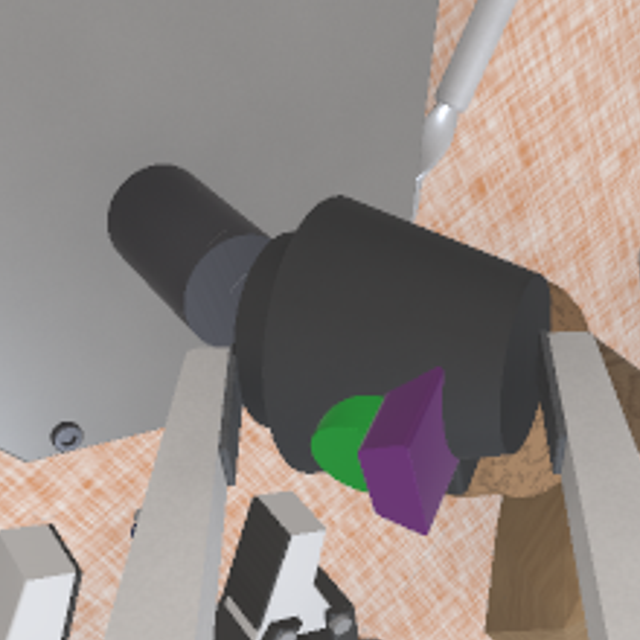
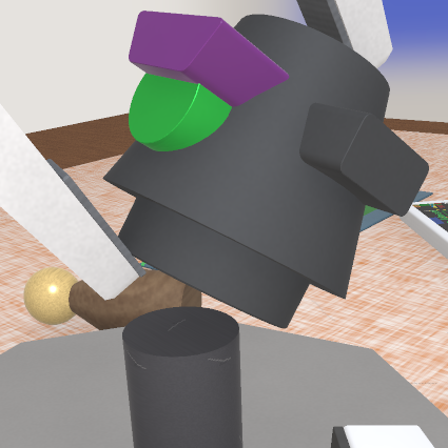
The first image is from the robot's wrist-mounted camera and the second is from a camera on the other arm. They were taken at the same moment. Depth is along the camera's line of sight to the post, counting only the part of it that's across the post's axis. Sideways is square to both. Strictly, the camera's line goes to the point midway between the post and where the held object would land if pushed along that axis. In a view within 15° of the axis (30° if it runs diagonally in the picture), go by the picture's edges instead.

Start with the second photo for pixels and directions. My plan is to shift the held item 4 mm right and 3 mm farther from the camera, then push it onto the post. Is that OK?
No. That move goes the wrong way. Tilt the held item's rear end 30 deg left and 18 deg closer to the camera, pivoting on its leading end. Move the held item 4 mm left and 3 mm farther from the camera. Then slide it straight on.
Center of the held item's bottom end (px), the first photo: (282, 331)
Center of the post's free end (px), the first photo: (240, 293)
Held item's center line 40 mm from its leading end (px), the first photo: (519, 364)
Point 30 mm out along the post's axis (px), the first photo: (332, 378)
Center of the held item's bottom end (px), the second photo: (200, 285)
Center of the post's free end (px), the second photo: (180, 329)
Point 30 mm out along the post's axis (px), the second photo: (169, 160)
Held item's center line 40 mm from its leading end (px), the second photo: (309, 67)
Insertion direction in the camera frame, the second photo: [0.06, 0.91, 0.41]
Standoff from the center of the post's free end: 9 mm
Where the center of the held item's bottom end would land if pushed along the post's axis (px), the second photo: (202, 334)
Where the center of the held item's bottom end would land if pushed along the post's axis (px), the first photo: (257, 307)
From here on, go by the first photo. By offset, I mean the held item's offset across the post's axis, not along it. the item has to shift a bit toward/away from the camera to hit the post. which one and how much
toward, 5 mm
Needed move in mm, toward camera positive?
5 mm
